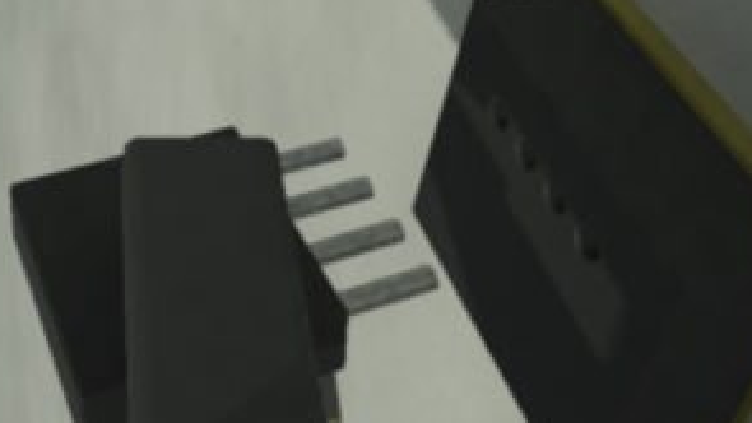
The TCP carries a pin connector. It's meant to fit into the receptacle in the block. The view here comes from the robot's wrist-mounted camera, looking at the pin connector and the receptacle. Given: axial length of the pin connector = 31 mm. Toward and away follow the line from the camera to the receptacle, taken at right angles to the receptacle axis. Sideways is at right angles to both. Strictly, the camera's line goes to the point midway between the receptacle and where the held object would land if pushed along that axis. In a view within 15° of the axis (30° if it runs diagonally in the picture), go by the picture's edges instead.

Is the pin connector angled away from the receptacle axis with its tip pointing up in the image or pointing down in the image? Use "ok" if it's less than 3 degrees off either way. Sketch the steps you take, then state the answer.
Tip at (383, 207)
30 mm back along its center line: (54, 304)
If it were straight, that would be at (47, 261)
The difference has a component of 43.8 px down in the image
At about 13.67 px/mm, that's 43.8 / 13.67 = 3.2 mm
Its tail end leans asin(3.2 / 30) = 6° that way, so its tip points up in the image
So: Up
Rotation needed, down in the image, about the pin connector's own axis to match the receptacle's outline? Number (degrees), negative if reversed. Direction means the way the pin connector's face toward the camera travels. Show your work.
Across its tip, its midline runs from (335, 141) to (438, 285)
Matched to the receptacle, that would run from (336, 133) to (437, 294)
So it's rolled about 7° up in the image
So: 7
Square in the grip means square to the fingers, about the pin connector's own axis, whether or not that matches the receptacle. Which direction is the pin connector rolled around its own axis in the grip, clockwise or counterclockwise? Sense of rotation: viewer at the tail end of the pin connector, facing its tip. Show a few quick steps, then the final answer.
Across its tip, its midline runs from (335, 141) to (438, 285)
Square in the fingers, that would run from (336, 133) to (437, 294)
So it's rolled about 7° counterclockwise
So: Counterclockwise
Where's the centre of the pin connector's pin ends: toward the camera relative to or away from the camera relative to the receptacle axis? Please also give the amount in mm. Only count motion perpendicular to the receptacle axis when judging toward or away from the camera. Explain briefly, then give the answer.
Tip at (383, 207), receptacle at (539, 176)
Gap along the axis ≈ 20.0 mm
Pushed straight in, it lands at (582, 176)
Its miss has a component of 41.6 px toward the camera
Scale that way ≈ 5.8 px/mm
Offset = 41.6 / 5.8 = 7.2 mm
So: 7.2 mm toward
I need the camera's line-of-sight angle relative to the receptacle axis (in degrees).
59
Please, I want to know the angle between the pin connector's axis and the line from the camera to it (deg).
67
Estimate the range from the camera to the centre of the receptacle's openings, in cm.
13.0 cm
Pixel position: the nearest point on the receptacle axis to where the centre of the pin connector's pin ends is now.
(350, 206)
